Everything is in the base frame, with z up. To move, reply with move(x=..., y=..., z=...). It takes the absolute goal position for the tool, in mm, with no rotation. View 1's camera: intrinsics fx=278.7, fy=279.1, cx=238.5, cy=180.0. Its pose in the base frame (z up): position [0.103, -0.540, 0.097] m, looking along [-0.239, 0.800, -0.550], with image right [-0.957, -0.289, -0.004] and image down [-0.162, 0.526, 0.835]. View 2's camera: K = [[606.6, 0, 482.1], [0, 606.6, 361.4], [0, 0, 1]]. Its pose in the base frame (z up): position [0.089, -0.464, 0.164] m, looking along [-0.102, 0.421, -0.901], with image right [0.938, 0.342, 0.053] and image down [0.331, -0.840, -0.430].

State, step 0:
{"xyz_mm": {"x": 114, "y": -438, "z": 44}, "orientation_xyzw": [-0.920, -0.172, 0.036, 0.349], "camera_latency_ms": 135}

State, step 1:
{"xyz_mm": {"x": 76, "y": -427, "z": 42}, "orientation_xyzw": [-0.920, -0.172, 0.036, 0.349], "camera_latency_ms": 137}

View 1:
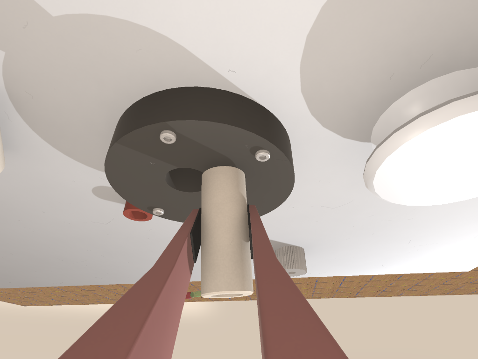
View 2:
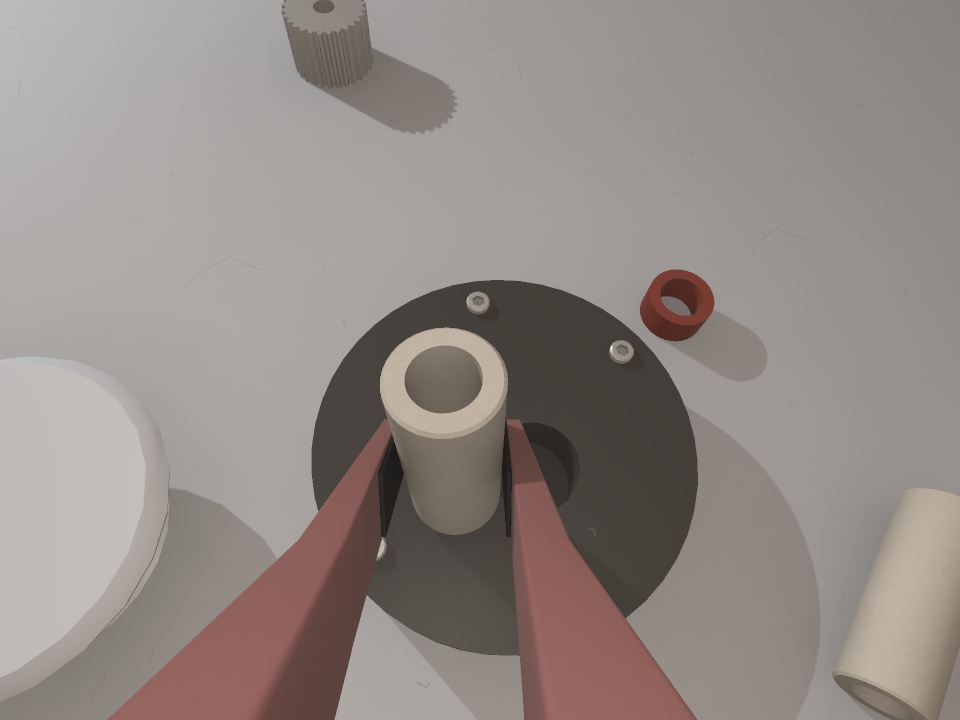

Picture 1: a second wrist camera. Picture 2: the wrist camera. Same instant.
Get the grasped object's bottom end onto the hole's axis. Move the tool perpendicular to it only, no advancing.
move(x=92, y=-414, z=42)
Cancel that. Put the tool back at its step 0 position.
move(x=114, y=-438, z=44)
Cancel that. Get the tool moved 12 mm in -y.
move(x=76, y=-439, z=42)
